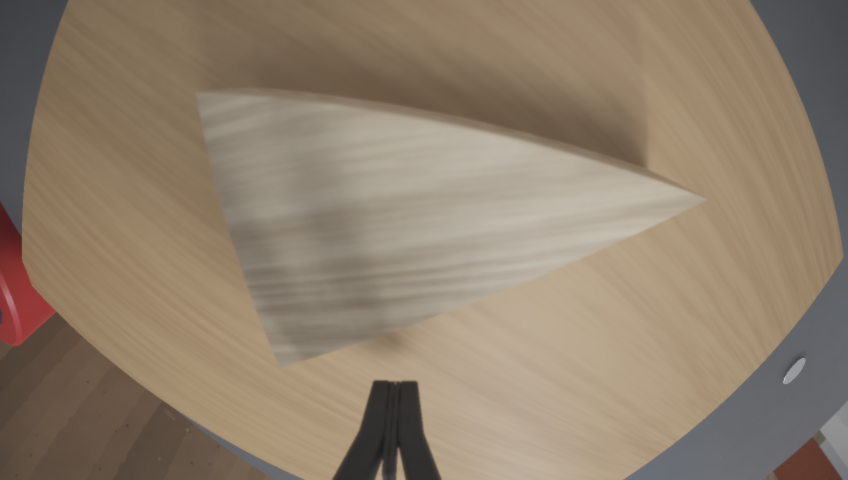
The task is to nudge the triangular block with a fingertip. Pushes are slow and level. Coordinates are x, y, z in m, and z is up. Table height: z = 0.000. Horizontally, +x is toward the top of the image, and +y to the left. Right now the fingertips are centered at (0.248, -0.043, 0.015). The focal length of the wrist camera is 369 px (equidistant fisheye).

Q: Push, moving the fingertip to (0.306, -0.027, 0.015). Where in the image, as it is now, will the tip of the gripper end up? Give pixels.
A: (324, 232)

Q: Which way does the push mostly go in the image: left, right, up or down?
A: up

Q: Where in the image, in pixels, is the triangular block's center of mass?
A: (400, 206)

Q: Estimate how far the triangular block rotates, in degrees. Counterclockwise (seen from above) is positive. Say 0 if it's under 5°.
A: -28

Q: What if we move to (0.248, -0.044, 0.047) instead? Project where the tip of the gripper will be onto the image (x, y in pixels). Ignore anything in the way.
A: (393, 470)

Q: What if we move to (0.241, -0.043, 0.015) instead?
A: (397, 404)
